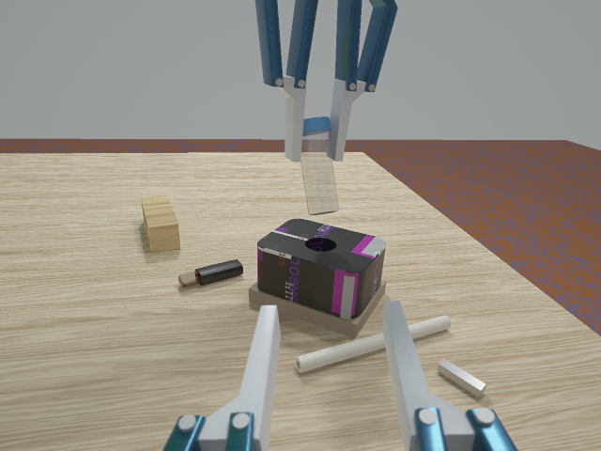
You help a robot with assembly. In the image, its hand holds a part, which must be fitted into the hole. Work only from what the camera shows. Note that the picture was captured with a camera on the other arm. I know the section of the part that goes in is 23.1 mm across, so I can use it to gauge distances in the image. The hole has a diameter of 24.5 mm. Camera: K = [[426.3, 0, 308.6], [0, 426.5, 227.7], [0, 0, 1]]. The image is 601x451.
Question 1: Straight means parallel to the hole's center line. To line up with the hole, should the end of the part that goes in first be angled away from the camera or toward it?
away
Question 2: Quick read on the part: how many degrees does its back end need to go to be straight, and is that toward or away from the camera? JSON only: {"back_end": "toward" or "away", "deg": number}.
{"back_end": "toward", "deg": 17.1}
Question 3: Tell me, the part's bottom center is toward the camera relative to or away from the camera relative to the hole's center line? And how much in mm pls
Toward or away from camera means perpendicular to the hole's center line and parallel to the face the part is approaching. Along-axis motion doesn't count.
toward, 2.1 mm
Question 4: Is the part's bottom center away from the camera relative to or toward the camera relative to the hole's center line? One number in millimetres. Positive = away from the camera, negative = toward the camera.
-2.1
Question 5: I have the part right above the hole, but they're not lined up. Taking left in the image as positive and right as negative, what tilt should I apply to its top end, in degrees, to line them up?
-12.1°
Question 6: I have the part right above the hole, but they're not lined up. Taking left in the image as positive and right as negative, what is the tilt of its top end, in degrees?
12.1°
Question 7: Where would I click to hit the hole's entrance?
(320, 244)
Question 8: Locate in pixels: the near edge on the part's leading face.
(322, 214)
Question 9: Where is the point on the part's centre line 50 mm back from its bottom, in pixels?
(314, 144)
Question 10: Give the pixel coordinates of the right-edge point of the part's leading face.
(337, 211)
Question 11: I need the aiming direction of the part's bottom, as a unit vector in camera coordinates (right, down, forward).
[0.15, 0.98, 0.11]
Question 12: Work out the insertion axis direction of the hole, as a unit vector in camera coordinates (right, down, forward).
[-0.05, 0.91, 0.41]
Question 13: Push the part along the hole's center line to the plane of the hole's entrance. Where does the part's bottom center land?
(321, 245)
